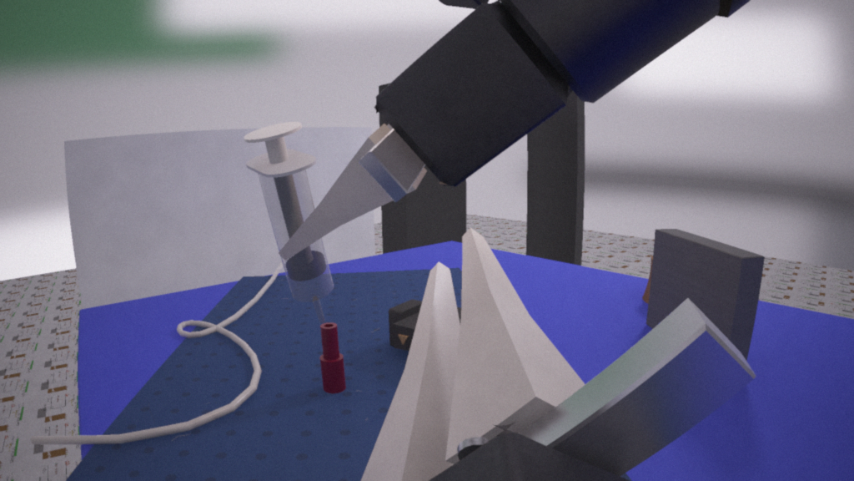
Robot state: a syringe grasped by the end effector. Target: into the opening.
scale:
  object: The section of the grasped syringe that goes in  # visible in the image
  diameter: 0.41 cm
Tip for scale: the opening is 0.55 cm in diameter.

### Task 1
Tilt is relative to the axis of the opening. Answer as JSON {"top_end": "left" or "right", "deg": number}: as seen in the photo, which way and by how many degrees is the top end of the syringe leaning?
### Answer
{"top_end": "left", "deg": 10}
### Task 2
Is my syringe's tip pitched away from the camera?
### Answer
Yes.
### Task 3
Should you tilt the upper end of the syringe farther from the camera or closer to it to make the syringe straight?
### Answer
farther
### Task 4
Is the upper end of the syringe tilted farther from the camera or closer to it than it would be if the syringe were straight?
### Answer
closer
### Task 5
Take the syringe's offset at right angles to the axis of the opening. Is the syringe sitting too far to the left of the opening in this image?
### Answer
Yes
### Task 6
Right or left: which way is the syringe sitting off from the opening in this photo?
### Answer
left
